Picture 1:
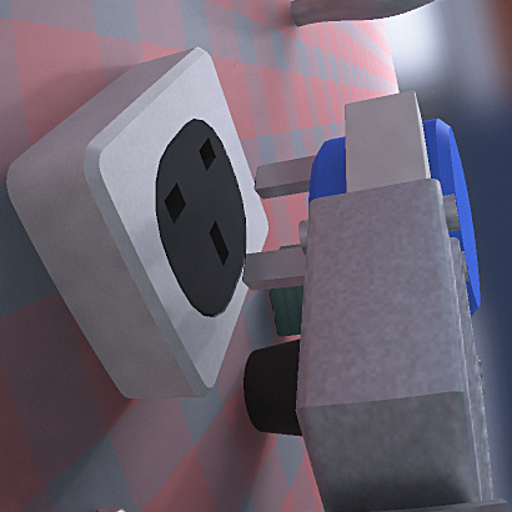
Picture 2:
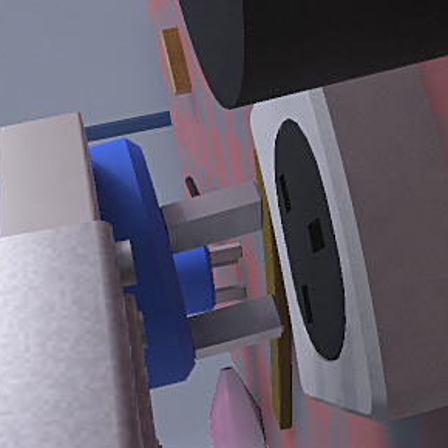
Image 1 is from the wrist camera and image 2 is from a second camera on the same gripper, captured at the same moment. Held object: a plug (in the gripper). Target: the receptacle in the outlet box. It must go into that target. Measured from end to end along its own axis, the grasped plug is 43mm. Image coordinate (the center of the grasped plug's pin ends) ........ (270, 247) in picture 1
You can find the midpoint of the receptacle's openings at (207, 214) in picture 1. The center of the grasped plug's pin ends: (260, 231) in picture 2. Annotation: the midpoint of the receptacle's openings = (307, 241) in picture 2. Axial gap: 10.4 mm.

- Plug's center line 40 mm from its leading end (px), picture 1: (451, 220)
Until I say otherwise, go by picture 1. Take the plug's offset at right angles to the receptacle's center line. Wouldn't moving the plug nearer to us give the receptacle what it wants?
Yes
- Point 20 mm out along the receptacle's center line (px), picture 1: (295, 199)
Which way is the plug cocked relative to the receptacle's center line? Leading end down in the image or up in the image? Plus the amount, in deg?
Up, 1 degree
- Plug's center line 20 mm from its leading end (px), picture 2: (145, 263)
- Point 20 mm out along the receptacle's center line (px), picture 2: (202, 262)
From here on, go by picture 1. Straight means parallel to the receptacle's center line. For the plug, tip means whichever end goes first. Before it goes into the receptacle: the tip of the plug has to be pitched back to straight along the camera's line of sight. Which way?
Toward the lens
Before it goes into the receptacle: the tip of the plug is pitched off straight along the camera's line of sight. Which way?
Away from the lens
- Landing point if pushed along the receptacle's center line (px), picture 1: (228, 253)
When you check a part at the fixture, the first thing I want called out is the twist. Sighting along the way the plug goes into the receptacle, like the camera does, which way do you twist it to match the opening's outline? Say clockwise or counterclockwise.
clockwise
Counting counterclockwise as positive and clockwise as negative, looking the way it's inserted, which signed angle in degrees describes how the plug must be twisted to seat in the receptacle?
-26°
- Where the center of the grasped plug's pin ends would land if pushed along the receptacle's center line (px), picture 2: (318, 219)
